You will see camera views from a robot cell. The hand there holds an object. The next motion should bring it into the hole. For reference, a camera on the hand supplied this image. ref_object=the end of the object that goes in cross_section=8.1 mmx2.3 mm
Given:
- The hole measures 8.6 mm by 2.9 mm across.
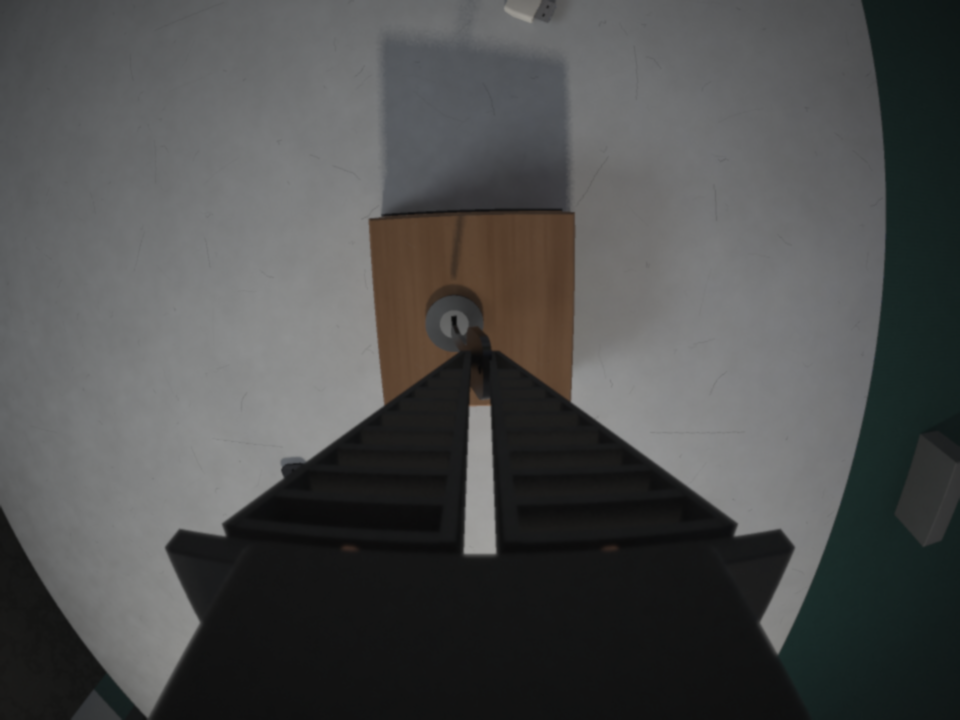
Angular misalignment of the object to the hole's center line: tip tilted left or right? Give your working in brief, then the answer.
Tip at [453, 330]
50 mm back along its center line: [481, 366]
If it were straight, that would be at [445, 365]
The difference has a component of 36.1 px right
At about 2.71 px/mm, that's 36.1 / 2.71 = 13.3 mm
Its tail end leans asin(13.3 / 50) = 15° that way, so its tip points left
So: left
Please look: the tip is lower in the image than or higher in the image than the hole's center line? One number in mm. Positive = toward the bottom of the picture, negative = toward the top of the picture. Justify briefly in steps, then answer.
Tip at [453, 330], hole at [454, 324]
Gap along the axis ≈ 9.6 mm
Pushed straight in, it lands at [454, 325]
Its miss has a component of 1.4 px toward the bottom of the picture
Scale that way ≈ 1.99 px/mm
Offset = 1.4 / 1.99 = 0.7 mm
So: 0.7
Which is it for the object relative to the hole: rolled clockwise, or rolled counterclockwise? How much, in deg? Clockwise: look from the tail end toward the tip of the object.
2° clockwise
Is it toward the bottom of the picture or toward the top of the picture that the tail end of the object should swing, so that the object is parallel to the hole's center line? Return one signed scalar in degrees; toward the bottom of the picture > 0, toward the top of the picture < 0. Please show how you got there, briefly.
Tip at [453, 330]
50 mm back along its center line: [481, 366]
If it were straight, that would be at [445, 365]
The difference has a component of 2.7 px toward the bottom of the picture
At about 2.56 px/mm, that's 2.7 / 2.56 = 1.1 mm
Its tail end leans asin(1.1 / 50) = 1° that way, so its tip points toward the top of the picture
So: -1
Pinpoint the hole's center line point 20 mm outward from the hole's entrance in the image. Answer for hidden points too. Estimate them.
[451, 335]
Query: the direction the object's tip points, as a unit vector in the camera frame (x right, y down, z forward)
[-0.27, -0.32, 0.91]
